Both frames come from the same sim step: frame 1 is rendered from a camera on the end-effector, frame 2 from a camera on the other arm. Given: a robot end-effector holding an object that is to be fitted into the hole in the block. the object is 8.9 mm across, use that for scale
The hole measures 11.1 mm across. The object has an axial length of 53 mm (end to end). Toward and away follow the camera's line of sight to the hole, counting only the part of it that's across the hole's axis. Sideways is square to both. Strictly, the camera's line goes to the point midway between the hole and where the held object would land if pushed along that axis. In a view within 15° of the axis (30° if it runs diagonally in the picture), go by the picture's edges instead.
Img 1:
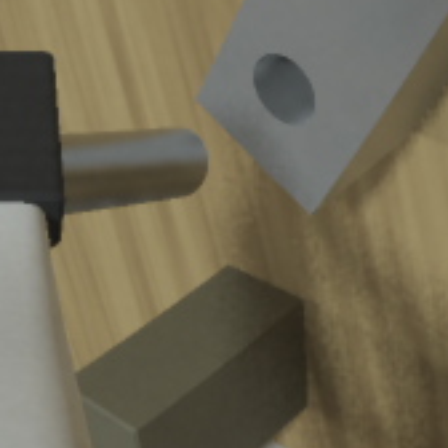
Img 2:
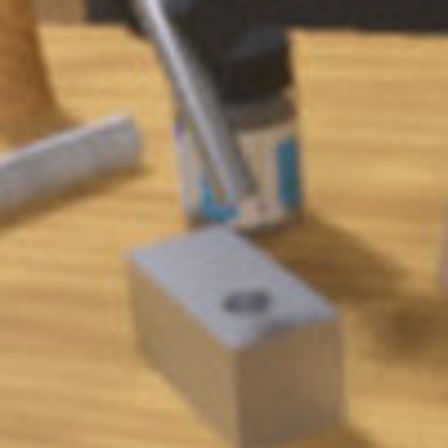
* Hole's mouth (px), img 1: (283, 89)
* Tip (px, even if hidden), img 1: (180, 161)
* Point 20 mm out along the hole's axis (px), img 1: (183, 157)
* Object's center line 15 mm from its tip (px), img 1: (110, 169)
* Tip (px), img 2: (240, 202)
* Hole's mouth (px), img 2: (247, 302)
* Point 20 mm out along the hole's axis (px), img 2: (240, 213)
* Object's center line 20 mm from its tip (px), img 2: (202, 109)
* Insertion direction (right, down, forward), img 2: [0.11, 0.88, 0.46]
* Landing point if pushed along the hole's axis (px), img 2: (247, 298)
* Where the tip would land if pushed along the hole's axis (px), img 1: (291, 87)
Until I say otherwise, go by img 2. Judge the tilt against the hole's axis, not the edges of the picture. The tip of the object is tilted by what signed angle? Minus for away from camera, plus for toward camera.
+24°
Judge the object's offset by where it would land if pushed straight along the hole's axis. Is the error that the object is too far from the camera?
Yes
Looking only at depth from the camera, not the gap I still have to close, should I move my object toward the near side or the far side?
Toward the near side.
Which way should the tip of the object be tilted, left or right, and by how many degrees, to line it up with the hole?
Left, 18 degrees
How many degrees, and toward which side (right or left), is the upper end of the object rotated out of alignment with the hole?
18° to the left
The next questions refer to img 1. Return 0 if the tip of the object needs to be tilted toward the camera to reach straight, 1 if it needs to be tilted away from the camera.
0
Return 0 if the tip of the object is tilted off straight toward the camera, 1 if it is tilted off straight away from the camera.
1
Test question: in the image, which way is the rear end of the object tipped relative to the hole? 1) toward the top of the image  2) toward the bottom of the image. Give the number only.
1
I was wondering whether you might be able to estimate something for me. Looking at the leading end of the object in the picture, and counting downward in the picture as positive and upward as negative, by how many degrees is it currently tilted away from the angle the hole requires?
+14°
